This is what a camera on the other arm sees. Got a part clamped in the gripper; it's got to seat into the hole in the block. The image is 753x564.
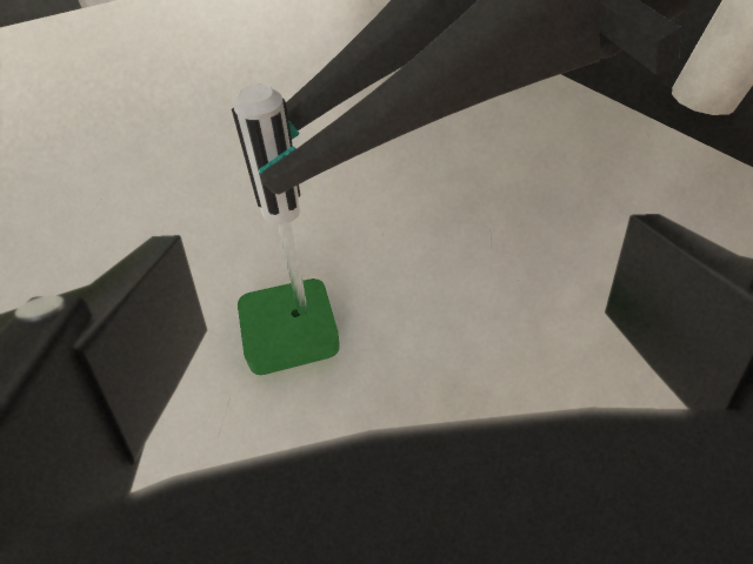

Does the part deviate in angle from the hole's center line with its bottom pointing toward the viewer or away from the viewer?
Away
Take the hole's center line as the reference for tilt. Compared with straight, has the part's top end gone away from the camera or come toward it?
Toward
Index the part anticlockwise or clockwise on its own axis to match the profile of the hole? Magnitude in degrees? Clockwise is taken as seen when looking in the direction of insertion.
Hard to tell from this view: probably between 7 degrees clockwise and 27 degrees anticlockwise. A closer look or another angle would help.
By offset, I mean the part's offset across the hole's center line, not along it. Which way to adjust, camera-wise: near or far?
Far.
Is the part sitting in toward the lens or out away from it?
in
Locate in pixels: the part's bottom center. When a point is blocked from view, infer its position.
(303, 311)
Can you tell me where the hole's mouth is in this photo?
(296, 313)
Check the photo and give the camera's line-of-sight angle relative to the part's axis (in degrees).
33 degrees
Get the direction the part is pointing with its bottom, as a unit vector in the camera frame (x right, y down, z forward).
[-0.02, 0.58, 0.81]
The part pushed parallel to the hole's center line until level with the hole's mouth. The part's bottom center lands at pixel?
(304, 320)
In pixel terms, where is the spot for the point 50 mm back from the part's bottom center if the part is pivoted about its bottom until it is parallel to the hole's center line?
(291, 258)
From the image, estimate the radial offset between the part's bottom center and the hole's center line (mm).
8.1 mm
